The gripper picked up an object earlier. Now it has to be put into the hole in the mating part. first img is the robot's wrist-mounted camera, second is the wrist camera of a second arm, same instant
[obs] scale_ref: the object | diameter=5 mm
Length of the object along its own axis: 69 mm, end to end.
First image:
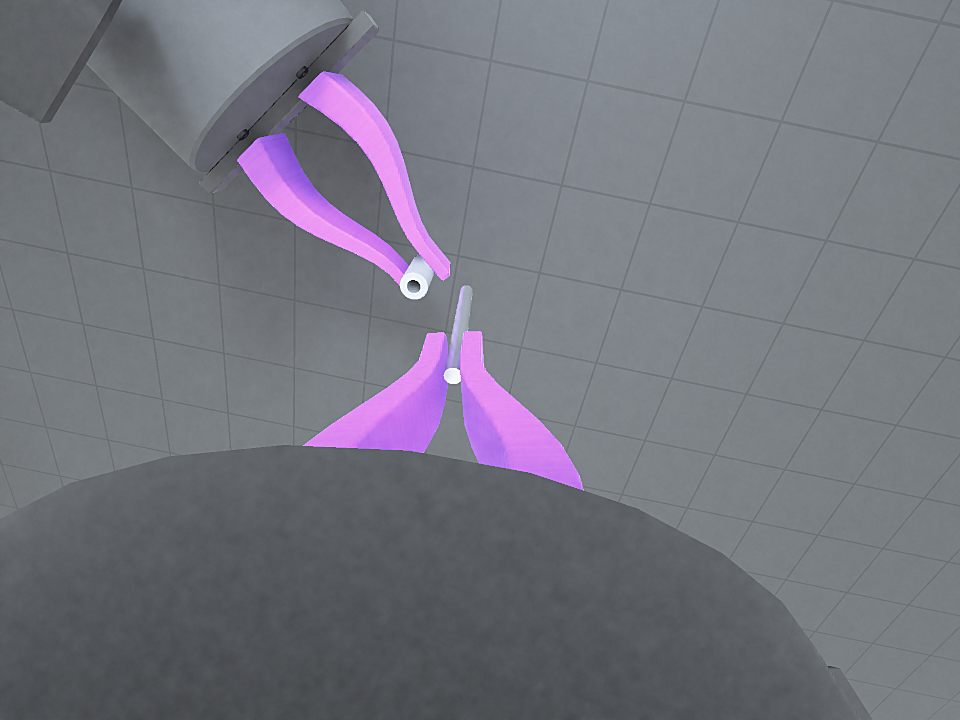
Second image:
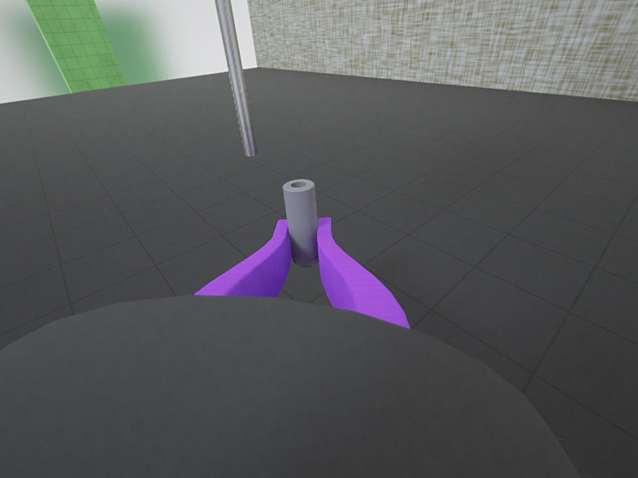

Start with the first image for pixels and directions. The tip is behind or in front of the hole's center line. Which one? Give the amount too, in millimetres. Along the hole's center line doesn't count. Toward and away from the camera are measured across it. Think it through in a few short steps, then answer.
The first image: tip at (466, 291), hole at (413, 286)
The second image: tip at (251, 154), hole at (298, 184)
Let g be the gap along the axis, d the offset away from the first image's camera, and s the offset to the right in the first image
s ≈ 21.3 mm
In the first image it looks -8.2 mm out along the axis: 0.36 g + 0.92 d - 0.14 s = -8.2
In the second image it looks 13.6 mm out along the axis: 0.93 g + 0.16 d + 0.32 s = 13.6
Solving: g = 8.9 mm, d = -9.1 mm
So: in front, 9.1 mm
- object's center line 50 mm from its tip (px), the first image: (458, 344)
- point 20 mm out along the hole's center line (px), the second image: (292, 128)
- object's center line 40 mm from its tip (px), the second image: (228, 32)
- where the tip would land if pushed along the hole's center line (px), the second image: (255, 175)
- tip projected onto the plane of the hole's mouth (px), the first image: (467, 284)
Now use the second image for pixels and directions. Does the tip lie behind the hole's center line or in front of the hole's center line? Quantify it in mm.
behind, 16.5 mm
